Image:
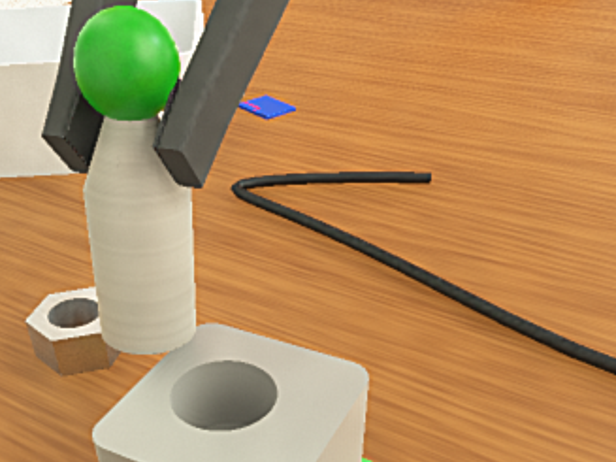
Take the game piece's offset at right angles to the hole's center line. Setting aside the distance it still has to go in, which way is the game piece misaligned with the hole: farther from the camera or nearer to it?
Farther
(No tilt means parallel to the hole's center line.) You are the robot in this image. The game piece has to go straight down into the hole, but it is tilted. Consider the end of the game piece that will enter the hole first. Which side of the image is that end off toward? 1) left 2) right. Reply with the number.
1
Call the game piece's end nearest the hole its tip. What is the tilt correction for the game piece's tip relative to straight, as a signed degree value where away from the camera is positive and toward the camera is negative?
+4°
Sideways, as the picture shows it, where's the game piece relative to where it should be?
Too far left
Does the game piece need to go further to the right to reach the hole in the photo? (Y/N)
Y
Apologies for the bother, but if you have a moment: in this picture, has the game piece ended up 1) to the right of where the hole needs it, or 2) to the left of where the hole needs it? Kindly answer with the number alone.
2
